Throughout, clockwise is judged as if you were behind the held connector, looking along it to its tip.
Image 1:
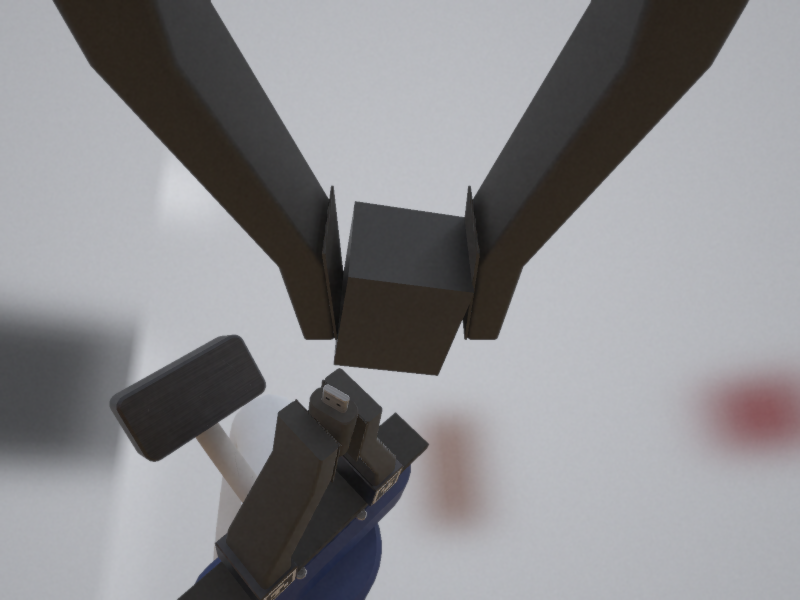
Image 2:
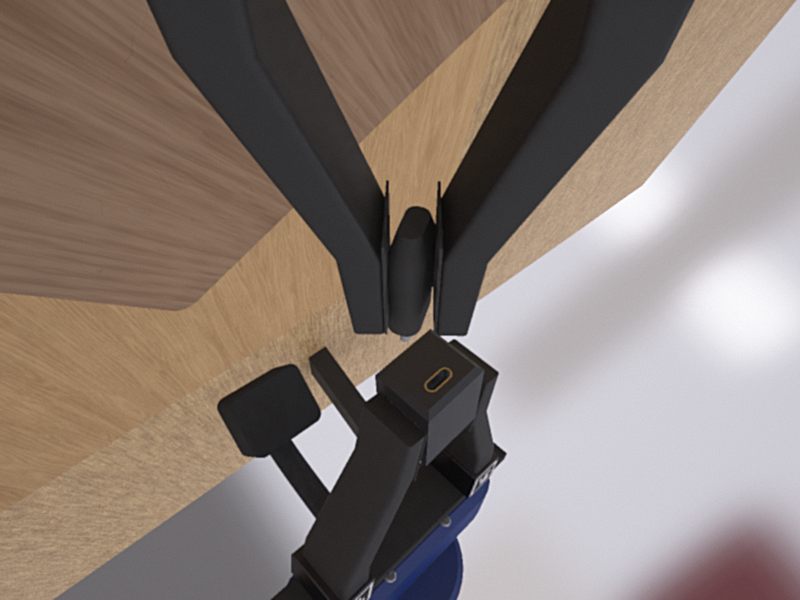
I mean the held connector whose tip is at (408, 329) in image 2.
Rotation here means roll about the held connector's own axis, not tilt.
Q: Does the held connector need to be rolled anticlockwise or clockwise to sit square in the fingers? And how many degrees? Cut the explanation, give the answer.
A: Anticlockwise, 17°
